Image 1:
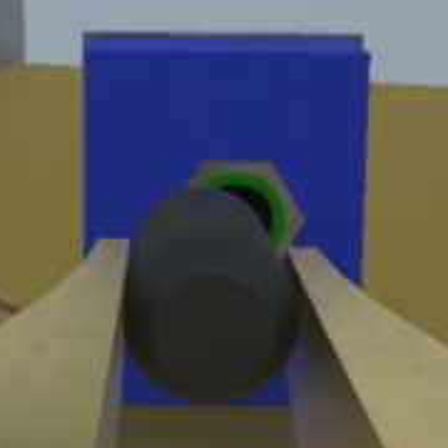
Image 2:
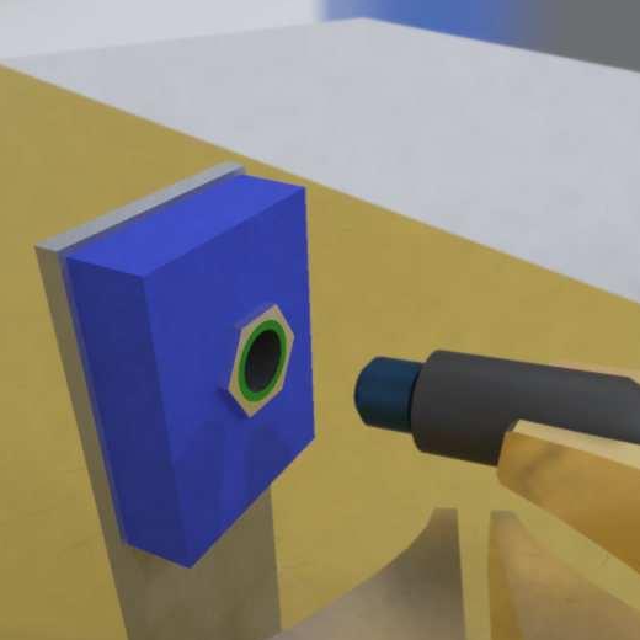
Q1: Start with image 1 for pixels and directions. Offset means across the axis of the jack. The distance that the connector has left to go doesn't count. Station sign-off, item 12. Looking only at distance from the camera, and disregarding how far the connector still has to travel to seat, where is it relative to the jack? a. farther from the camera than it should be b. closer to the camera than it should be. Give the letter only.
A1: b
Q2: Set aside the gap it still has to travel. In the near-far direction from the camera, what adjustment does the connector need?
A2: Move it farther from the camera.
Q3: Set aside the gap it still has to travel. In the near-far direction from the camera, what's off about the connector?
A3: It's too near the camera.
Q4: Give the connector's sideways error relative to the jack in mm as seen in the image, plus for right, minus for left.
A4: -6.4 mm
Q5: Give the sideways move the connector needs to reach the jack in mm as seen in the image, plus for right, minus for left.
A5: +6.4 mm
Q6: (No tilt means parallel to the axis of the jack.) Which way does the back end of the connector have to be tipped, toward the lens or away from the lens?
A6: Away from the lens
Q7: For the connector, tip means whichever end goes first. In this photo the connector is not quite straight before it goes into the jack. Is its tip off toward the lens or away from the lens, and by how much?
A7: Away from the lens, 6.8°
